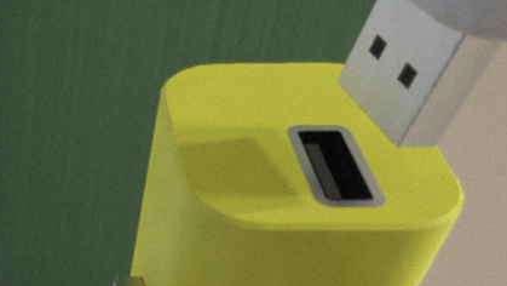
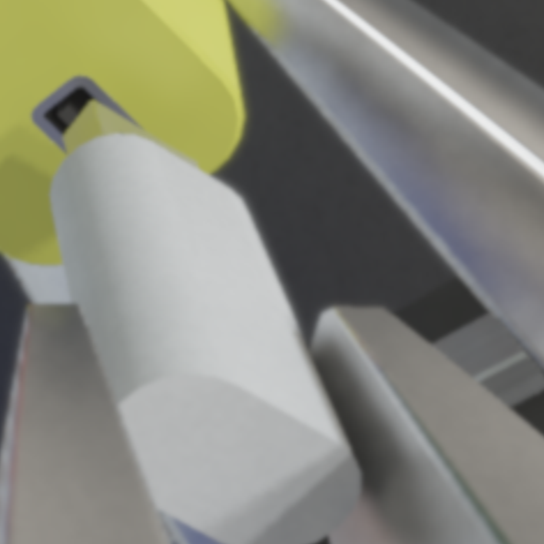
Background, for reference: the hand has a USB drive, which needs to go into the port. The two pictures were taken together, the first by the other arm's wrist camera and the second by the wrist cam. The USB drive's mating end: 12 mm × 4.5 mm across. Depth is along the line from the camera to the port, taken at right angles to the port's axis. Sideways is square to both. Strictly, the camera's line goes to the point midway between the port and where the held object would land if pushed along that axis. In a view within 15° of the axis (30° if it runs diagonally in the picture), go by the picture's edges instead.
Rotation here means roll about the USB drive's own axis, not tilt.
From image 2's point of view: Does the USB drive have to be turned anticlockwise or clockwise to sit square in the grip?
anticlockwise

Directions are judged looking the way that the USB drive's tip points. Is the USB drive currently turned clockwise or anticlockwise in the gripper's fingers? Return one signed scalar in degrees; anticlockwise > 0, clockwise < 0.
-30

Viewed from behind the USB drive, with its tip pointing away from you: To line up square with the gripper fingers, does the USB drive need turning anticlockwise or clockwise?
anticlockwise

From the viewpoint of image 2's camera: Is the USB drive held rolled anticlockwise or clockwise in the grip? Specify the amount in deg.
clockwise, 30°
